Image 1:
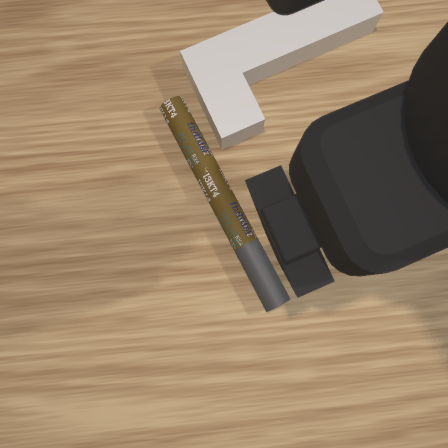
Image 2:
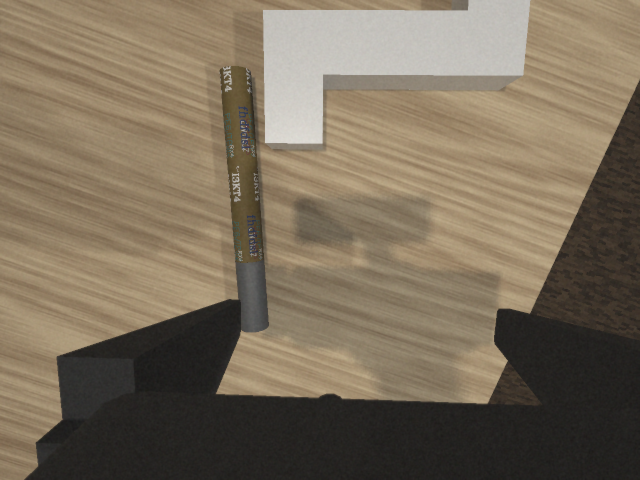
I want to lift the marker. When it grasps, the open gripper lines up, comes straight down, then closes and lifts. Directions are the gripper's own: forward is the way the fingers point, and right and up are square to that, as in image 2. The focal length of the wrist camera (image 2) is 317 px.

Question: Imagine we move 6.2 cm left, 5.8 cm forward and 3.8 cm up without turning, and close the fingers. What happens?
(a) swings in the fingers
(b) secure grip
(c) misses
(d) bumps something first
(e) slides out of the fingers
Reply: b

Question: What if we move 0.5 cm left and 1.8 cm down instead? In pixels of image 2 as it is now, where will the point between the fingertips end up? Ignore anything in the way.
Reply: (353, 364)

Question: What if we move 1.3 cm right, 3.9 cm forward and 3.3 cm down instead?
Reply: (379, 352)

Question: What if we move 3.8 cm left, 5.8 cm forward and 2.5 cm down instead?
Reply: (287, 320)

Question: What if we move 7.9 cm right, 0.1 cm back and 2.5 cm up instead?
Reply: (581, 267)
